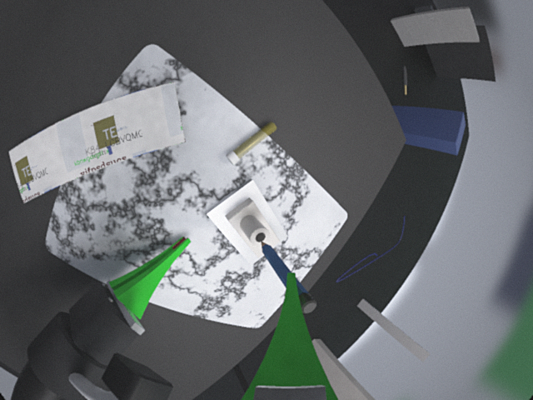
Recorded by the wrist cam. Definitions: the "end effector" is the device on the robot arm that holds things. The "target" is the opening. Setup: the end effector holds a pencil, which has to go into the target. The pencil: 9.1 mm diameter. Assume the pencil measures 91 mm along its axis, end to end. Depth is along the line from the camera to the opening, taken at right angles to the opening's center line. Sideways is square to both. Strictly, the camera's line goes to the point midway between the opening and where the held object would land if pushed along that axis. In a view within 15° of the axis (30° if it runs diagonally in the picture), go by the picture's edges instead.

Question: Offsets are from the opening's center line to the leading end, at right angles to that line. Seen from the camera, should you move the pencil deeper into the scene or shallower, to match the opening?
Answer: Shallower
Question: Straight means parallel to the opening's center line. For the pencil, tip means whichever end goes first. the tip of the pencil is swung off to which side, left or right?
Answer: right
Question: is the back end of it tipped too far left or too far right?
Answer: left
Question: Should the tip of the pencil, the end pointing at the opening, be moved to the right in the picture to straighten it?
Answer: No
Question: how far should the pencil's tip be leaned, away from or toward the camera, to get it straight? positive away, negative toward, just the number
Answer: -10°
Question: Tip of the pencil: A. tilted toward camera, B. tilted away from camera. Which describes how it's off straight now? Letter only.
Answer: B
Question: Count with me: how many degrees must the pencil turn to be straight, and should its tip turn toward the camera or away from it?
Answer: 10 degrees, toward the camera.
